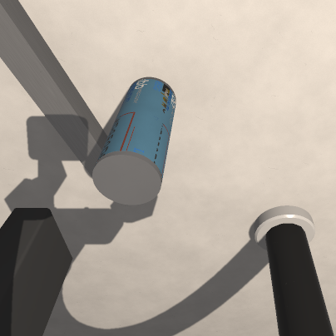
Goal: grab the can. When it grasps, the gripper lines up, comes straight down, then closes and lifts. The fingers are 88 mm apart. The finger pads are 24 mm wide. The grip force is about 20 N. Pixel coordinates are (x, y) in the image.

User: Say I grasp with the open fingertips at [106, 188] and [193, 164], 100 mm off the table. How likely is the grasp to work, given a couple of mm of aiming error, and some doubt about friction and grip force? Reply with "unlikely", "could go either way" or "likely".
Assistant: could go either way
